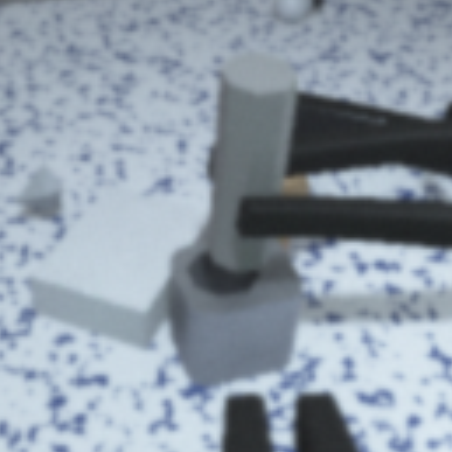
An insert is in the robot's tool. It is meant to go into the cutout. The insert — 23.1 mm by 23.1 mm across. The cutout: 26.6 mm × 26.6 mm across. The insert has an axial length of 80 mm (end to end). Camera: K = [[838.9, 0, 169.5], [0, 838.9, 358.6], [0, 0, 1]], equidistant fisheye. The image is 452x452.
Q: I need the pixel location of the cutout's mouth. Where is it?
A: [223, 271]

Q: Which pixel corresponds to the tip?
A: [239, 248]

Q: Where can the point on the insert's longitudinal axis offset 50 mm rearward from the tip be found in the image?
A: [251, 145]

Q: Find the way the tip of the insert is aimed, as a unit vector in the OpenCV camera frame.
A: [-0.02, 0.60, 0.80]

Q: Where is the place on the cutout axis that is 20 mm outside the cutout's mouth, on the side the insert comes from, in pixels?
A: [225, 231]

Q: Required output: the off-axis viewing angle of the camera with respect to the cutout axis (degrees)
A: 49 degrees

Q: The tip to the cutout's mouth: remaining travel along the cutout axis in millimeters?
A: 10 mm

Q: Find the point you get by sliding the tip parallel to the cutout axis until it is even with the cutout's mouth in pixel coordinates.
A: [238, 268]

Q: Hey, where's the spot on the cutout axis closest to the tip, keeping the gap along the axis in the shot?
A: [224, 251]

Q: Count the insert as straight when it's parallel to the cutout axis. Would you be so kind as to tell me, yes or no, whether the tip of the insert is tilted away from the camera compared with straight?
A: Yes

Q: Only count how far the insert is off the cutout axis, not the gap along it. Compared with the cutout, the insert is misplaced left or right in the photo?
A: Right

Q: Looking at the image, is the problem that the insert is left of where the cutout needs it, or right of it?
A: It's right of it.

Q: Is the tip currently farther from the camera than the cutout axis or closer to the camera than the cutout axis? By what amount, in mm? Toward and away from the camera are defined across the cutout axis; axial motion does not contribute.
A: Farther, 2 mm
